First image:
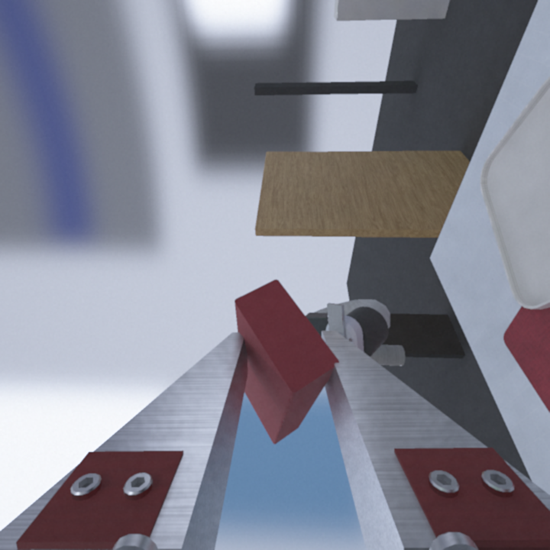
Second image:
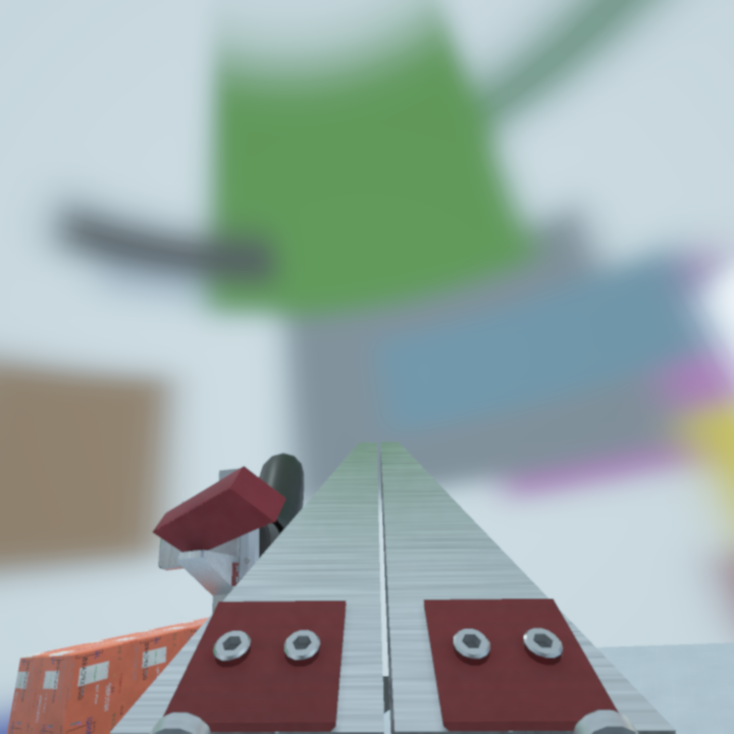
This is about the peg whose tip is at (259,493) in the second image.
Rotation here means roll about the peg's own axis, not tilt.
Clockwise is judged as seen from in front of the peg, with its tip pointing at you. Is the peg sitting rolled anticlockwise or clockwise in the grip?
Clockwise
